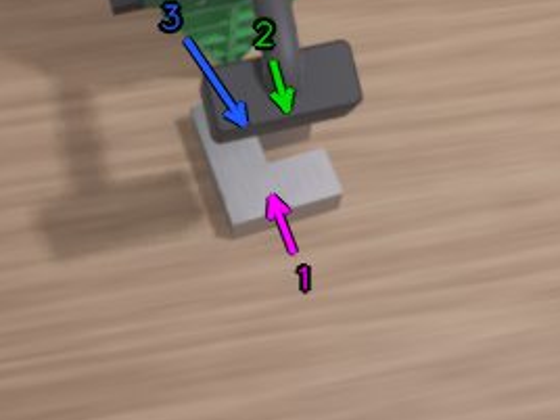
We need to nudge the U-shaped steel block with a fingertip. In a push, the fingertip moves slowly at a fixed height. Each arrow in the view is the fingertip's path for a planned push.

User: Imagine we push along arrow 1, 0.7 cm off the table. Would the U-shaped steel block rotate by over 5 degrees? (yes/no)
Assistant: no
